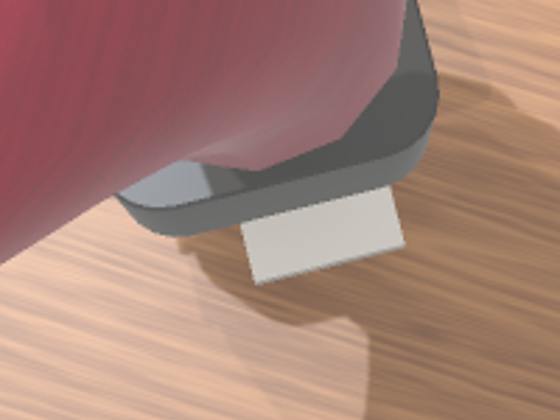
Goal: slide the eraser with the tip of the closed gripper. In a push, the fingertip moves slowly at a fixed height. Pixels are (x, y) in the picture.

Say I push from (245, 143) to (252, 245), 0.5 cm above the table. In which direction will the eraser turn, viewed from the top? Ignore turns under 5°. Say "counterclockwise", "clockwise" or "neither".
counterclockwise

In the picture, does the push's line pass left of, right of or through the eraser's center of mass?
Left of it

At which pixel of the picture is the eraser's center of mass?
(322, 235)
